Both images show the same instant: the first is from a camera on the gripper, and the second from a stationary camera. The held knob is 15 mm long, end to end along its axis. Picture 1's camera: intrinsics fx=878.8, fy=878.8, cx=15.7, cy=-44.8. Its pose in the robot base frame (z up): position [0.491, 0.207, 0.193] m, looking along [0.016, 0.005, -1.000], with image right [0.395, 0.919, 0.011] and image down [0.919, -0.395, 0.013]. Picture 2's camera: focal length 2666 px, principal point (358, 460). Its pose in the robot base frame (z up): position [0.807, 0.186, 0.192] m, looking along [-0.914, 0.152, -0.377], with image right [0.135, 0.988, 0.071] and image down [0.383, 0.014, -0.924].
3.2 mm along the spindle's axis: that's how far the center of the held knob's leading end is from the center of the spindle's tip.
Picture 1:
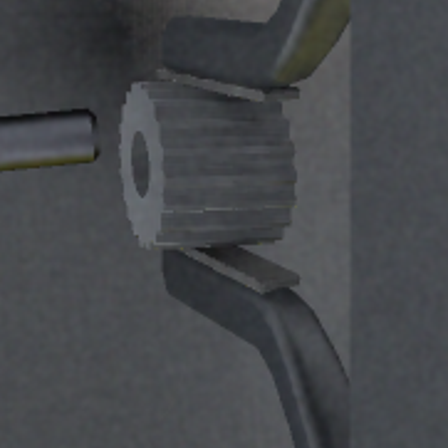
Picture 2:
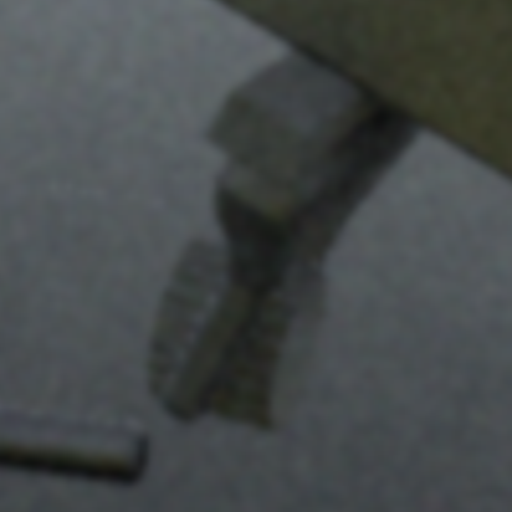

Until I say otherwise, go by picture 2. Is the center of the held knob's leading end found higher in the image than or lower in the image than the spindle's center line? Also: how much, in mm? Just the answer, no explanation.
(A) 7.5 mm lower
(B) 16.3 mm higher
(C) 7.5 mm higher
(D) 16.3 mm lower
B

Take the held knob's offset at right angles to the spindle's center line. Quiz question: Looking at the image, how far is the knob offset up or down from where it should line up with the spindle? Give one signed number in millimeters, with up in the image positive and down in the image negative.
+16.3 mm

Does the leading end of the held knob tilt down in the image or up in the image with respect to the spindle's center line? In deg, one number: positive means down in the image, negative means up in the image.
-9

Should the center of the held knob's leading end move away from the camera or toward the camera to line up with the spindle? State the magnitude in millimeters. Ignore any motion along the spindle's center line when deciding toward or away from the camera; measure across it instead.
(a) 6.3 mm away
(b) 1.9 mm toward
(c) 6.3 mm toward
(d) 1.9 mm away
a

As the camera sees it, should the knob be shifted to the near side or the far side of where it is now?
the far side

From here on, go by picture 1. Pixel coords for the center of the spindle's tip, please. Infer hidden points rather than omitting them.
(97, 134)

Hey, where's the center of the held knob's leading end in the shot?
(140, 163)

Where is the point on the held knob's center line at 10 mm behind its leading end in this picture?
(222, 161)

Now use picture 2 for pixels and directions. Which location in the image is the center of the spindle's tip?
(143, 456)

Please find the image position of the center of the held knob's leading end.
(177, 317)

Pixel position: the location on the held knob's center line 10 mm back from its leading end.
(259, 341)

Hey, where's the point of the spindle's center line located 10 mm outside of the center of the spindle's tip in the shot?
(227, 467)

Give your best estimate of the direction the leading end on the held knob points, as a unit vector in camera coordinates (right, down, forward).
[-0.94, -0.28, 0.17]

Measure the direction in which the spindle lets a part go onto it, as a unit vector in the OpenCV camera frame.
[-0.98, -0.13, 0.13]

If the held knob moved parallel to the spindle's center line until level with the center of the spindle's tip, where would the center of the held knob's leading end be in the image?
(149, 314)

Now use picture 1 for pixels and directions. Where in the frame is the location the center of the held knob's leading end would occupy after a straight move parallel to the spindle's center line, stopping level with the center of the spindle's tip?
(112, 166)

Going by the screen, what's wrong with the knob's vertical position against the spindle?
It's low

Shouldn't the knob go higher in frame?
Yes
